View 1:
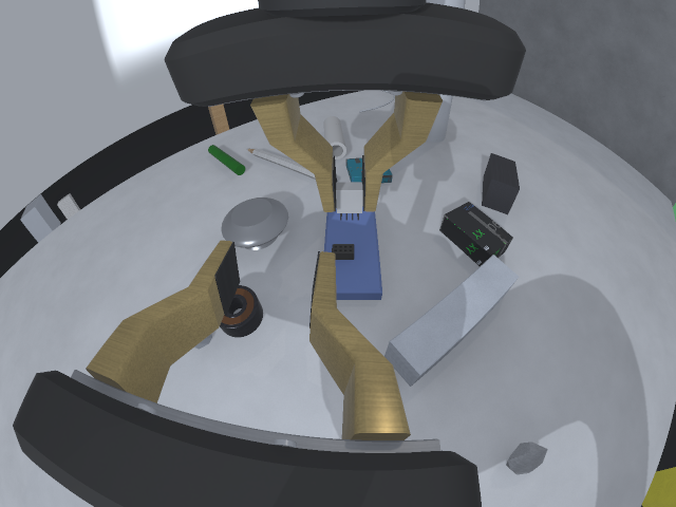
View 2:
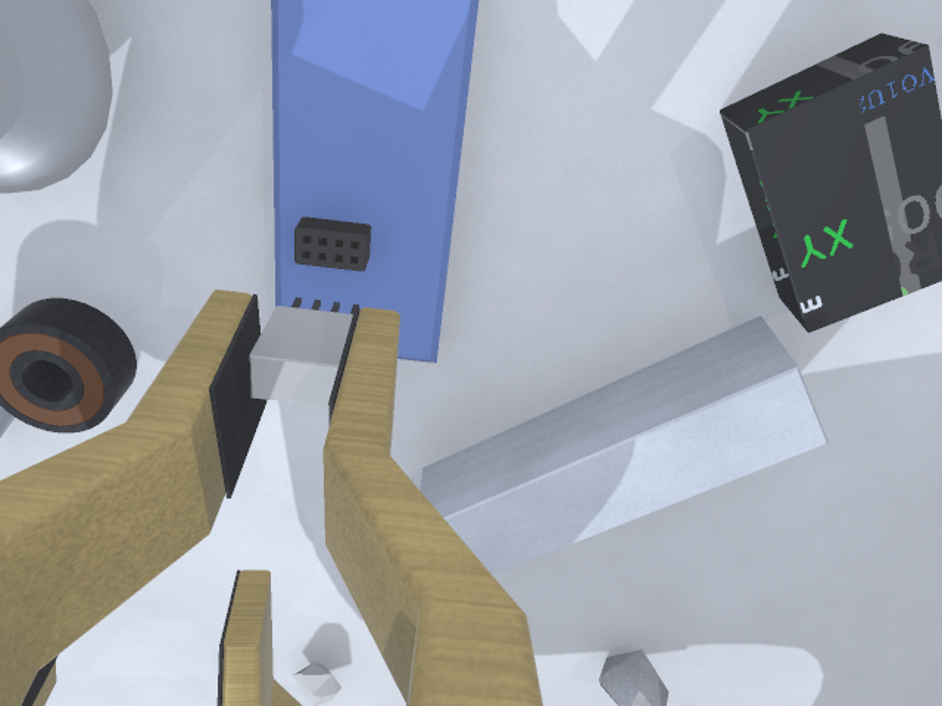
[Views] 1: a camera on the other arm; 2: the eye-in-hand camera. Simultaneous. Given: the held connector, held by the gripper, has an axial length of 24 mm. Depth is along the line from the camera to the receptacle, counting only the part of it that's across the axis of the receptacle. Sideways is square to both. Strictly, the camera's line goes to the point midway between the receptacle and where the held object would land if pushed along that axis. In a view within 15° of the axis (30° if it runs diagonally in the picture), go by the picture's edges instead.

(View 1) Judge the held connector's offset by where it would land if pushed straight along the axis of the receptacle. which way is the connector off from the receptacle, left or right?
right

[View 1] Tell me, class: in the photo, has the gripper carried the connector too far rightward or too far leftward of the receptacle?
It has carried it too far rightward.

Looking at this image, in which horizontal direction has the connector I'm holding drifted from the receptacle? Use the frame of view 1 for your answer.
To the right.
